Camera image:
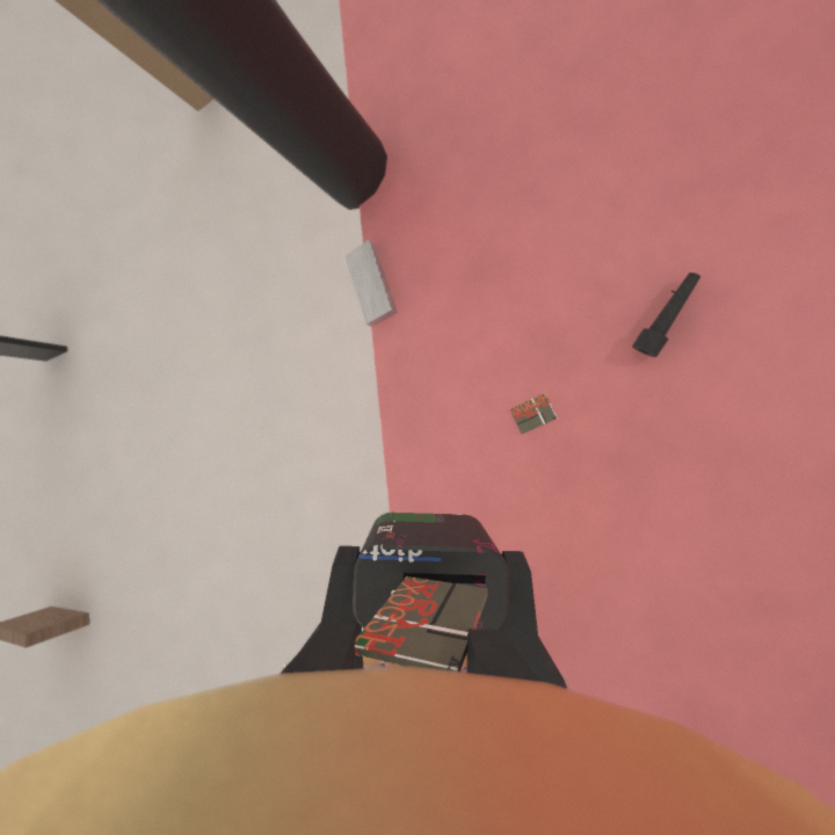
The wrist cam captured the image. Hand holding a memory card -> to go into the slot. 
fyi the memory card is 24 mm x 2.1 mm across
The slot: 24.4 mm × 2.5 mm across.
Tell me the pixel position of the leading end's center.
(445, 585)
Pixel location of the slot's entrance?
(444, 579)
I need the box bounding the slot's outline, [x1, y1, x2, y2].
[403, 573, 485, 584]
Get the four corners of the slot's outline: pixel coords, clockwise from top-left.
(403, 573), (485, 576), (485, 584), (403, 582)
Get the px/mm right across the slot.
3.4
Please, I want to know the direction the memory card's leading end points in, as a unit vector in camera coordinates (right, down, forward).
[0.36, -0.09, 0.93]
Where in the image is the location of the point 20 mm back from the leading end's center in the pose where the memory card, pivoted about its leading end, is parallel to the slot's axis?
(452, 621)
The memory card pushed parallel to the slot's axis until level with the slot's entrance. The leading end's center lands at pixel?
(444, 579)
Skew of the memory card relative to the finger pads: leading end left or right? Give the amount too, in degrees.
21° right
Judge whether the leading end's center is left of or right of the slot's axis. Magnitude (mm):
0.0 mm
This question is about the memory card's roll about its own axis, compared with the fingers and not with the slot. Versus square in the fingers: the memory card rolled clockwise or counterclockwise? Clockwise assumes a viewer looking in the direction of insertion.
Counterclockwise
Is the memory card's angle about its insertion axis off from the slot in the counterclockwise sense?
Yes.
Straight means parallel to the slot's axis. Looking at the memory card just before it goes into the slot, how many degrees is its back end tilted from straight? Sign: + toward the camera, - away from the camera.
-3°
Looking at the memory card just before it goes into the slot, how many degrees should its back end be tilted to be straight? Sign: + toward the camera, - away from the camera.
+3°
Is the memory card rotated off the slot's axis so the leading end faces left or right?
Right
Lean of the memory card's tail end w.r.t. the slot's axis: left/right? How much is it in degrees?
22° left
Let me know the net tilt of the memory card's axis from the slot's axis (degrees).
22
